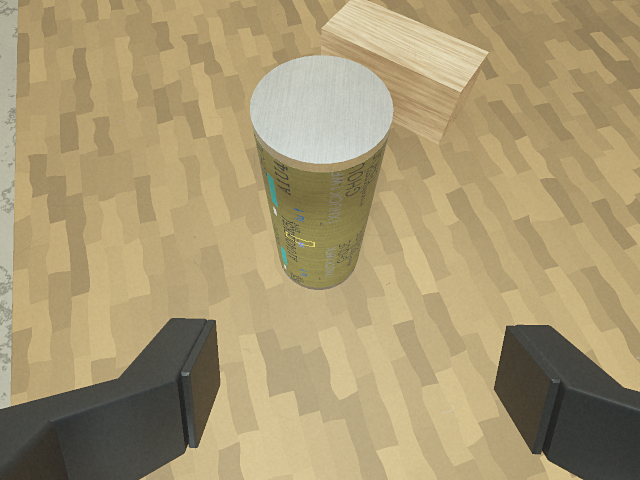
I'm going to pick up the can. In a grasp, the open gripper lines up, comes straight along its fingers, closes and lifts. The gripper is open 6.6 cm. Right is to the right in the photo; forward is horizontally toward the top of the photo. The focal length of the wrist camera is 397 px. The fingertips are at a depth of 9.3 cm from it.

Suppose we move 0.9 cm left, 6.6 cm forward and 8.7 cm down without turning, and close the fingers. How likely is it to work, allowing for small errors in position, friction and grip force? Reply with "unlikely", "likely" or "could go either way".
unlikely
